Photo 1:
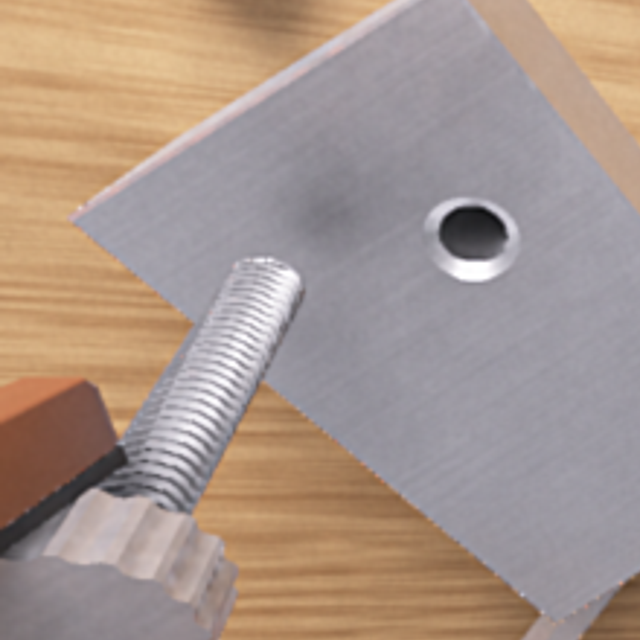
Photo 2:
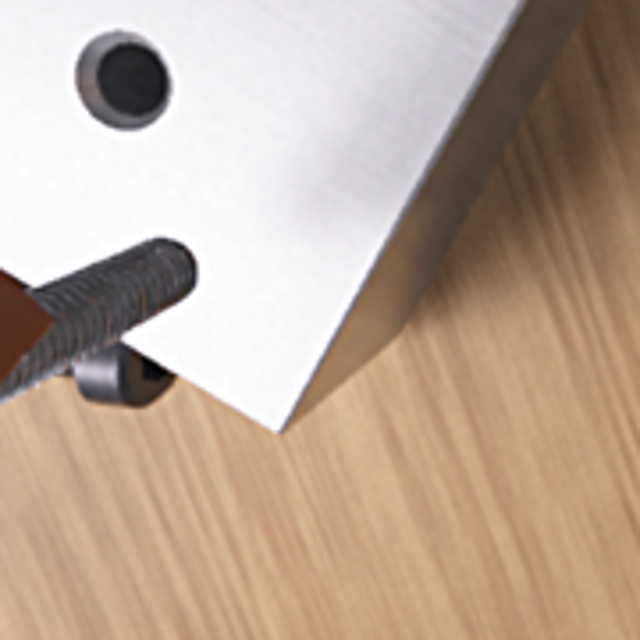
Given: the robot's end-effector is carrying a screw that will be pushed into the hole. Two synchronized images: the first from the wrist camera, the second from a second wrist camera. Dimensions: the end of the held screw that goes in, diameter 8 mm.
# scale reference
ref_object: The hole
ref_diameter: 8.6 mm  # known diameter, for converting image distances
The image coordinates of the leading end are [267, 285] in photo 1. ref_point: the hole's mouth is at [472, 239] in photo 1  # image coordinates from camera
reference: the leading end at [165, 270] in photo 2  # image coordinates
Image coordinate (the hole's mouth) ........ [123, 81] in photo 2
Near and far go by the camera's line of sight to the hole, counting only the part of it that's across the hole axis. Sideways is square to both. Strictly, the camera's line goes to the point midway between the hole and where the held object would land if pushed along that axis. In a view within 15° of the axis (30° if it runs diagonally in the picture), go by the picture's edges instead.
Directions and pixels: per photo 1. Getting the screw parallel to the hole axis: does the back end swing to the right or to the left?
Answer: Left

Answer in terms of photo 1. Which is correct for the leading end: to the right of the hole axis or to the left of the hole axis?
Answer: Left

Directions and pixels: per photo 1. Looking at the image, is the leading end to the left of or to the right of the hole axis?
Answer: Left

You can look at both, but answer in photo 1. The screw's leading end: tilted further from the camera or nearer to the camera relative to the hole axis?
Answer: Nearer

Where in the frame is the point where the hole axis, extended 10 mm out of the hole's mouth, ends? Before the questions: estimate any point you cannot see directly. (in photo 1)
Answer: [460, 270]

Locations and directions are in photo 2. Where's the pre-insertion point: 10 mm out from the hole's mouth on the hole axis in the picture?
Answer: [59, 95]

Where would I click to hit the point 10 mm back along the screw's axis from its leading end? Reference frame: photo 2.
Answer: [110, 297]

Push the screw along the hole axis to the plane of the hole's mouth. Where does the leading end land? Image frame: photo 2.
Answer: [220, 244]

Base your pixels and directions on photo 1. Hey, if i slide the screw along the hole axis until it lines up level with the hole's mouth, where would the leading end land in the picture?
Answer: [293, 251]
